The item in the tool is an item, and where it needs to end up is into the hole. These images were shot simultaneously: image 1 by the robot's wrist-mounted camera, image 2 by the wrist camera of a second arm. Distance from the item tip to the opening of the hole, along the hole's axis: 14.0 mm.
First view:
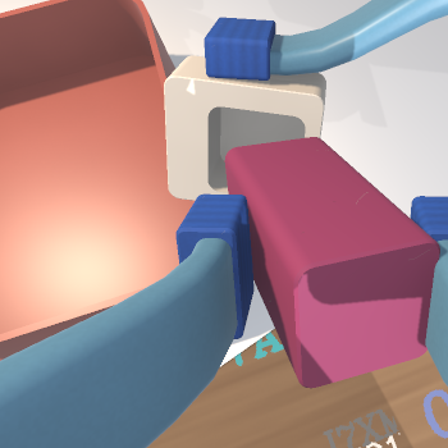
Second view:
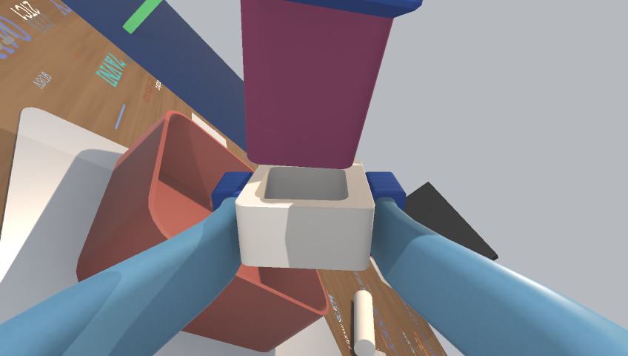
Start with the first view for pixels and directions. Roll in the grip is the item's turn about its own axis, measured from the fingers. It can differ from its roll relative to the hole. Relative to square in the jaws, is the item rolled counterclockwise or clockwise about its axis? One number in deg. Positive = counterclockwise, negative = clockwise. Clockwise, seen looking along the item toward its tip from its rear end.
+1
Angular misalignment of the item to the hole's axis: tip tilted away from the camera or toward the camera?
Away
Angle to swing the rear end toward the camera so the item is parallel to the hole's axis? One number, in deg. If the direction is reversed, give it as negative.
-12
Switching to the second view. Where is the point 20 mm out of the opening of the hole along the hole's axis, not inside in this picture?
(303, 104)
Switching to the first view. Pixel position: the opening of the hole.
(255, 155)
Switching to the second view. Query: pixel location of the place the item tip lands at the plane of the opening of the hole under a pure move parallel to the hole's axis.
(300, 192)
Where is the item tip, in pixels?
(300, 136)
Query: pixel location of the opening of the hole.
(303, 181)
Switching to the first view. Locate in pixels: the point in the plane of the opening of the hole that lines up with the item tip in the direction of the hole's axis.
(284, 160)
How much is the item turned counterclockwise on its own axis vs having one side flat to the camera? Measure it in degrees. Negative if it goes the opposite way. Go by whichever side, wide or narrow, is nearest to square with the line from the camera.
-29
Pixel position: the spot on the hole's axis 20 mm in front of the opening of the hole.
(241, 197)
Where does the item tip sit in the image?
(278, 188)
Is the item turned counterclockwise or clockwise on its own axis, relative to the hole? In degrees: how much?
Counterclockwise, 7 degrees
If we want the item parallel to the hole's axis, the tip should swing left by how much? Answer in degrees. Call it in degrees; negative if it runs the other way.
-20
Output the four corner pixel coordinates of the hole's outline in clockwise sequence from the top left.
(208, 104), (306, 117), (297, 201), (207, 190)
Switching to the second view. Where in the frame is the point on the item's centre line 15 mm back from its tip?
(307, 72)
